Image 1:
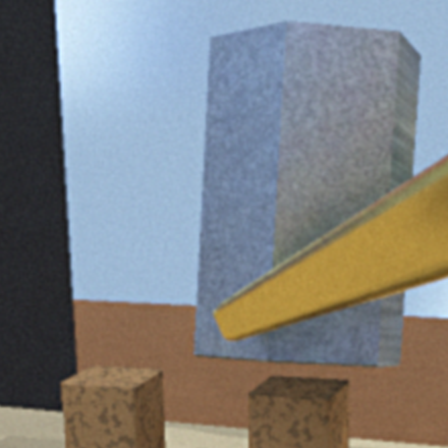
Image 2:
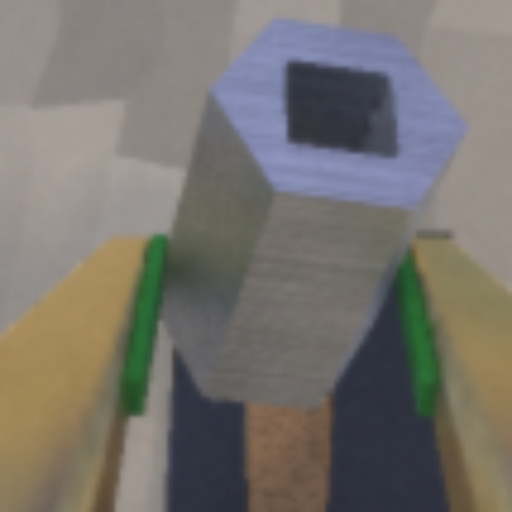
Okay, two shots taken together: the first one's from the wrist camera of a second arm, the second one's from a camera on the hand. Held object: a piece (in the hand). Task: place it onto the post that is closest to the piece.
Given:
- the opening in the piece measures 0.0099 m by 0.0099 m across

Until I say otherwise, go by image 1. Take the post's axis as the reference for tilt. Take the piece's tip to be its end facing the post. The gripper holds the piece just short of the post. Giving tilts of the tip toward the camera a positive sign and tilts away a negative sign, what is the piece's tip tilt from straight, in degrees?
+11.6°
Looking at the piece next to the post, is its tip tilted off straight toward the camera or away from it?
Its tip is tilted off toward the camera.
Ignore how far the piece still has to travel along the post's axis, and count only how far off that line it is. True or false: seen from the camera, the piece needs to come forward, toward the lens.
False
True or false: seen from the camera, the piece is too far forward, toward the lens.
True
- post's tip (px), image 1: (299, 387)
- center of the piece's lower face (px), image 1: (298, 361)
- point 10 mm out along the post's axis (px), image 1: (298, 299)
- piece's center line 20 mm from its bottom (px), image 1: (309, 176)
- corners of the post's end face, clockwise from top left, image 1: (246, 395), (271, 375), (350, 379), (329, 400)
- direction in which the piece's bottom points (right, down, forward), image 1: [-0.05, 0.99, 0.11]
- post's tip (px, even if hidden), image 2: (289, 331)
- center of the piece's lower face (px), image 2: (261, 318)
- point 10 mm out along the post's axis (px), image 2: (290, 276)
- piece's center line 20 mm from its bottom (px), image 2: (305, 202)
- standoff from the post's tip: 4 mm
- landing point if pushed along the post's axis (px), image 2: (261, 337)
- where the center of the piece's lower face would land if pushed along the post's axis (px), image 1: (298, 394)
